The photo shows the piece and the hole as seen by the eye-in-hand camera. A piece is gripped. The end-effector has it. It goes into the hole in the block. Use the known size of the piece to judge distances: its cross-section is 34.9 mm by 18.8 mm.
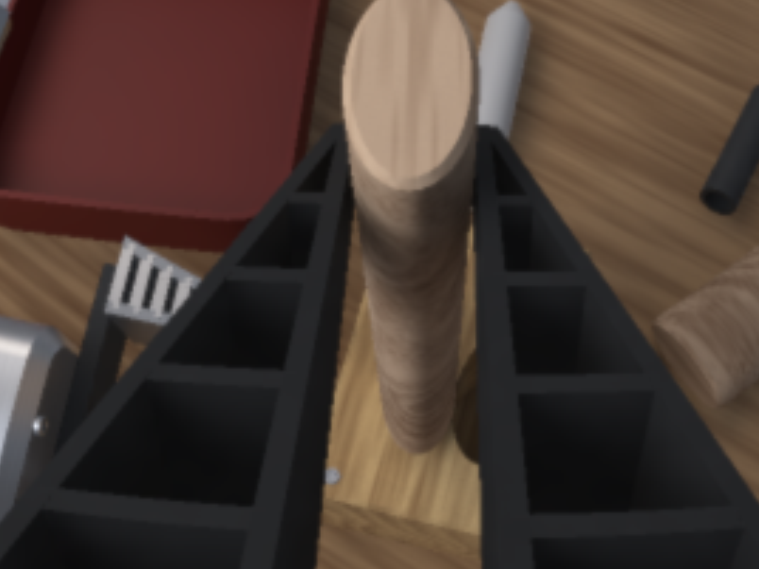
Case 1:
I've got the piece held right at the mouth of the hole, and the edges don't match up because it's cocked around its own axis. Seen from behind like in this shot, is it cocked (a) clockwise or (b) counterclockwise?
b
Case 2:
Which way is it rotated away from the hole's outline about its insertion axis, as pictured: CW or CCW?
CCW
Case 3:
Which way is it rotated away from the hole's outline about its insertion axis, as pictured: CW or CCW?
CCW
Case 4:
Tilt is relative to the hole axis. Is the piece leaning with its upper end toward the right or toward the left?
Its upper end is leaning toward the left.
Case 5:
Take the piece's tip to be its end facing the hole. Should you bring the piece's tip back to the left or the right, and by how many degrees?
The left, 2°
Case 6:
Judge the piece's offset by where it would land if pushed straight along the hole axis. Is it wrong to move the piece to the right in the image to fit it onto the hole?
No
